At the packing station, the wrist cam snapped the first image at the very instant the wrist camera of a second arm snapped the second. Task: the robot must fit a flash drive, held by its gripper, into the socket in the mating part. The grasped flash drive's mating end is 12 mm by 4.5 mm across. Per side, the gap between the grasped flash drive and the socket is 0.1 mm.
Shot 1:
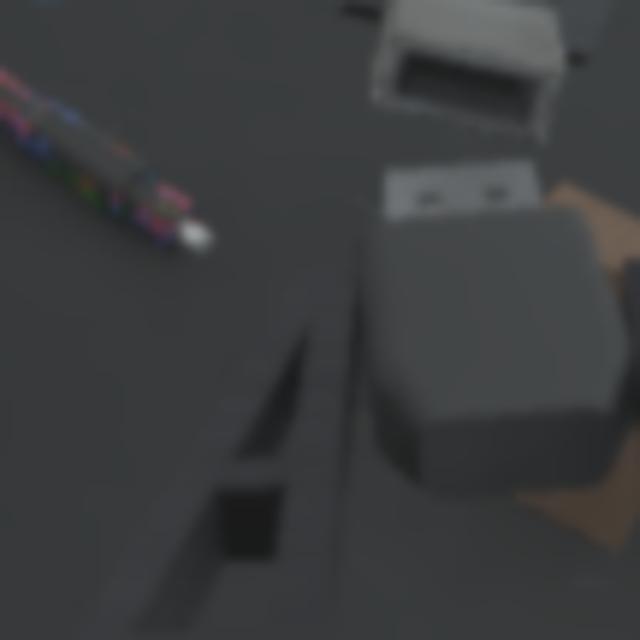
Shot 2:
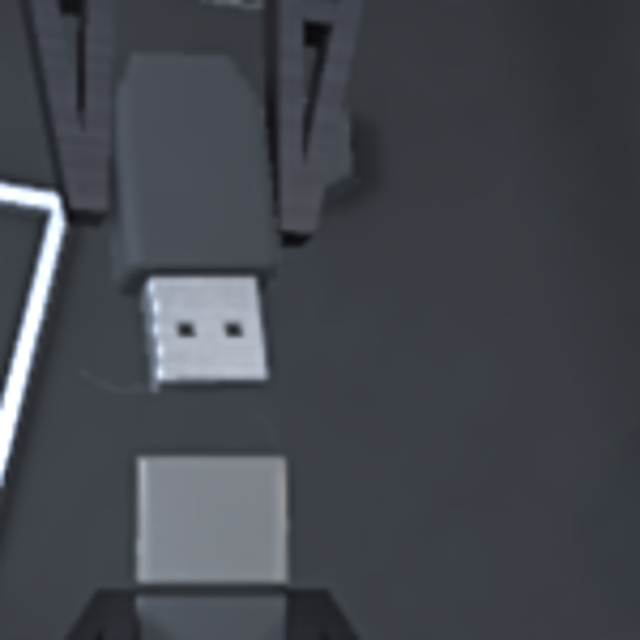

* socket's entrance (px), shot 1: (467, 87)
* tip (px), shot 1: (456, 189)
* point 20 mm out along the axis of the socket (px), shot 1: (468, 190)
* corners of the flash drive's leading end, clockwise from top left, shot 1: (382, 170), (529, 159), (530, 208), (385, 219)
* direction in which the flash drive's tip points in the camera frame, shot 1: [-0.06, -0.45, 0.89]
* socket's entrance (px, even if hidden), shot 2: (212, 463)
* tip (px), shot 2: (209, 386)
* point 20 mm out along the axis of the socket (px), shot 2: (212, 281)
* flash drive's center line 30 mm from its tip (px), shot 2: (182, 132)
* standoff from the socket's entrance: 9.8 mm
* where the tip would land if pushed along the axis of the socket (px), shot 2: (209, 474)
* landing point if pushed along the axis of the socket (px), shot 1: (456, 139)
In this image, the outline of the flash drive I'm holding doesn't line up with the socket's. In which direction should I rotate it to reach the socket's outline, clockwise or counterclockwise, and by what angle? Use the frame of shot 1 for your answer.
Clockwise, 15°.
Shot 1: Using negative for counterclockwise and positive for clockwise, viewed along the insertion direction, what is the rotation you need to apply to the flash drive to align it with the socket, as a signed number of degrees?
+15°
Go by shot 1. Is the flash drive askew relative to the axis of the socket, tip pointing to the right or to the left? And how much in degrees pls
left, 6°
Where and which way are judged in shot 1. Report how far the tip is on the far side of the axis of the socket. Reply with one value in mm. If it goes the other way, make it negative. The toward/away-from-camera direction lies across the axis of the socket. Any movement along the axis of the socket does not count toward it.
+4.8
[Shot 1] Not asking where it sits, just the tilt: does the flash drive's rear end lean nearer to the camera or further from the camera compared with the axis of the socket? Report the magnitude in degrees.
further, 1°
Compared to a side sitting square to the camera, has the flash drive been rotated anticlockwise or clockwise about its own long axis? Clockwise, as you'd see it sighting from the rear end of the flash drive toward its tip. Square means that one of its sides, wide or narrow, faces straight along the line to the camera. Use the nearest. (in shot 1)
clockwise
